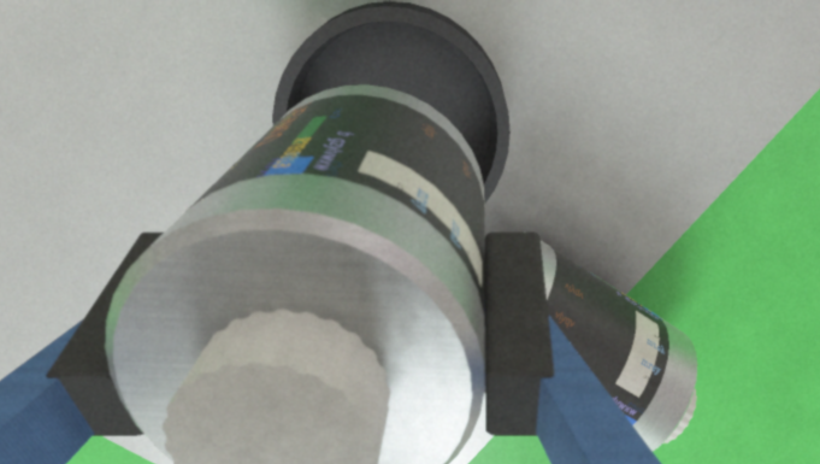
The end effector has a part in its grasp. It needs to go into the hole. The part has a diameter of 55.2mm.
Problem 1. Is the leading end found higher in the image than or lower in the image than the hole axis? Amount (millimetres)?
Lower, 7.8 mm

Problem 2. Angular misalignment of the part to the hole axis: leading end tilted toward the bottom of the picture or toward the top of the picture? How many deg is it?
Up, 7°

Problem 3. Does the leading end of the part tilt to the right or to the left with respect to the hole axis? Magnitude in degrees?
Right, 5°

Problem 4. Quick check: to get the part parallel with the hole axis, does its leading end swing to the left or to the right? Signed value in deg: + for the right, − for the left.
-5
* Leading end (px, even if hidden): (372, 197)
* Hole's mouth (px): (393, 134)
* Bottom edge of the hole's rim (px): (398, 235)
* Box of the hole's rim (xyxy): [285, 22, 496, 234]
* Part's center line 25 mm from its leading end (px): (355, 241)
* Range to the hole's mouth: 20.6 cm
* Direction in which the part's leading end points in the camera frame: [0.00, -0.50, 0.87]
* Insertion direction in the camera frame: [-0.08, -0.38, 0.92]

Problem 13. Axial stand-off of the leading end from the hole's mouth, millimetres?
Unclear when looking along the axis: roughly 30 to 51 mm. A side view would help.
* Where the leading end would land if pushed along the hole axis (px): (383, 160)
